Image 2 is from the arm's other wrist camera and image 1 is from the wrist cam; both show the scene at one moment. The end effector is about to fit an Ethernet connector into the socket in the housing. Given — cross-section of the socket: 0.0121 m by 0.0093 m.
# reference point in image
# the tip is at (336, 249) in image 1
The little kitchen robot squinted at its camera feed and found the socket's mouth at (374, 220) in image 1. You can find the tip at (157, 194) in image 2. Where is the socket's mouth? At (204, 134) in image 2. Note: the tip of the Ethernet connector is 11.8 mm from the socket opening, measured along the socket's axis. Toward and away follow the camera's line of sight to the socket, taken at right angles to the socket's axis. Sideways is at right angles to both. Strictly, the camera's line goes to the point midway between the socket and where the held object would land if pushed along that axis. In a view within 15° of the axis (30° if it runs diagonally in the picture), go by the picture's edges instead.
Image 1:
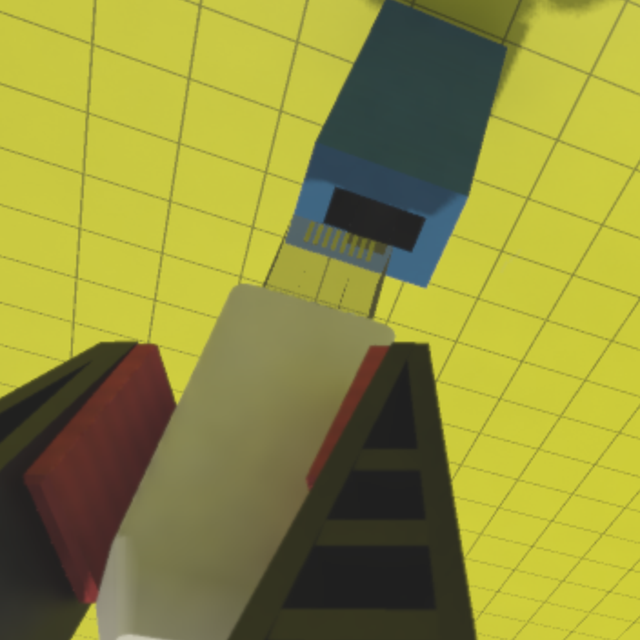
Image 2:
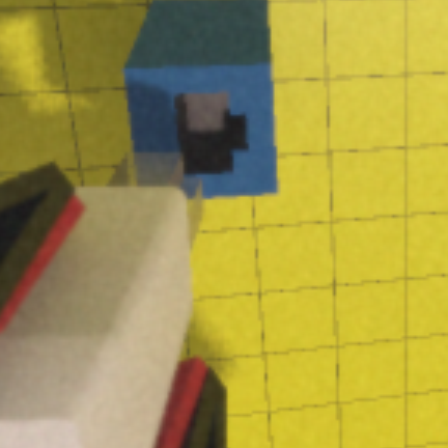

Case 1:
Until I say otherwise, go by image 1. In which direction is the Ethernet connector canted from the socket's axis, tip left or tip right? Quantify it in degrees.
2° left
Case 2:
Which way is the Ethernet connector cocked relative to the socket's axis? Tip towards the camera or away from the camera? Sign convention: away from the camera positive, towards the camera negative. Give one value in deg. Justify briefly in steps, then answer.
If it were straight, the Ethernet connector would be seen about 47° from end-on
It's seen about 42° from end-on
Its tail end leans 47 - 42 = 5° towards the camera, so its tip points away from the camera
So: +5
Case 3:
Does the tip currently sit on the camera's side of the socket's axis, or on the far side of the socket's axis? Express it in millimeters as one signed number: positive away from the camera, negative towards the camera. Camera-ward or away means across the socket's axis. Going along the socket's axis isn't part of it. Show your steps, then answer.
Image 1: tip at (336, 249), socket at (374, 220)
Image 2: tip at (157, 194), socket at (204, 134)
Let g be the gap along the axis, d the offset away from image 1's camera, and s the offset to the right in image 1
s ≈ -3.0 mm
In image 1 it looks 4.6 mm out along the axis: 0.71 g + 0.71 d + 0.01 s = 4.6
In image 2 it looks -4.6 mm across the axis (right is positive): 0.98 d - 0.18 s = -4.6
Solving: g = 11.8 mm, d = -5.2 mm
So: -5.2
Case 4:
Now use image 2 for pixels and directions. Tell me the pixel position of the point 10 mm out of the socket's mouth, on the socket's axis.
(200, 165)
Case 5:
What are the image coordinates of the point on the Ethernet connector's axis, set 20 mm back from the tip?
(120, 276)
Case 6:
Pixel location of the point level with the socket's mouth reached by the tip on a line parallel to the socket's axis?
(166, 156)
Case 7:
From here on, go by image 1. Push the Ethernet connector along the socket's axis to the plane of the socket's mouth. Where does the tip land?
(362, 185)
